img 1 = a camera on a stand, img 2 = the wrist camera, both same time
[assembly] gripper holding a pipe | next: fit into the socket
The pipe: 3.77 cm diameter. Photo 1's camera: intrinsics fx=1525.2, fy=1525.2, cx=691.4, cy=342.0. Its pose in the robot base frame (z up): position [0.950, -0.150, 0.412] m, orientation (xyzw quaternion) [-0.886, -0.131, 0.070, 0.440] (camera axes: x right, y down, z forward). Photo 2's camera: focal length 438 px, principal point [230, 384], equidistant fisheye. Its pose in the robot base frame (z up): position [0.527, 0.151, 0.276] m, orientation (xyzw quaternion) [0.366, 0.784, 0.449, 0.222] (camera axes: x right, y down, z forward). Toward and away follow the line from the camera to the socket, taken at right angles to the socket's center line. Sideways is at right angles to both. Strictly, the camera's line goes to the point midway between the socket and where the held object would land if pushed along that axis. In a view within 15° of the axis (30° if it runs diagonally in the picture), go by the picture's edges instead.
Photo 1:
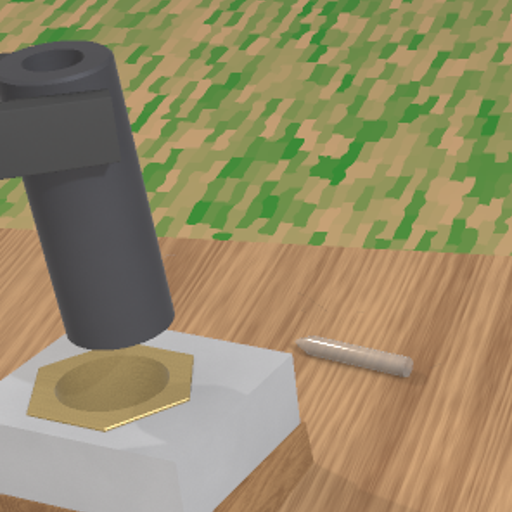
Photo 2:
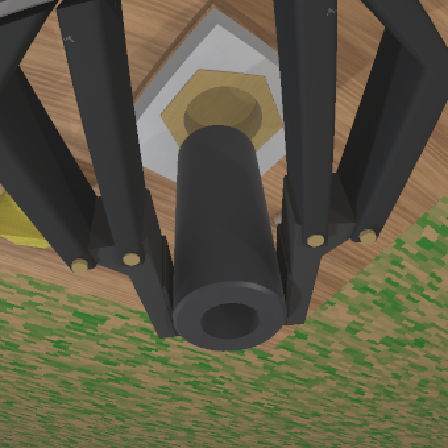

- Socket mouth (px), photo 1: [112, 382]
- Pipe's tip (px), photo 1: [120, 322]
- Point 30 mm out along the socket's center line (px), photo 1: [99, 311]
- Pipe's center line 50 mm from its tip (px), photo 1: [88, 198]
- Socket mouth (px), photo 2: [223, 119]
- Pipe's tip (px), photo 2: [216, 158]
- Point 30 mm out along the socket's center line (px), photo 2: [227, 150]
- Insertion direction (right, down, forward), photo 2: [-0.08, -0.90, 0.42]
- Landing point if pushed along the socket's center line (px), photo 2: [213, 130]
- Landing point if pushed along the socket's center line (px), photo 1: [132, 386]

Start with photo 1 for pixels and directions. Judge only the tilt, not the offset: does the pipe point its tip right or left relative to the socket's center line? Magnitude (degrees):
Right, 4°

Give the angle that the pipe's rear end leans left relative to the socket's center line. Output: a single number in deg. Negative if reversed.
4

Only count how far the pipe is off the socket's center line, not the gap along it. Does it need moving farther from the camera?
Yes.

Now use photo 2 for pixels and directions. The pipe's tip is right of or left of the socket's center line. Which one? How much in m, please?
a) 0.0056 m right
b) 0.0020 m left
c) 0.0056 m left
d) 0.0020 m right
c

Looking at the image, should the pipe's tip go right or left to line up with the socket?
Right
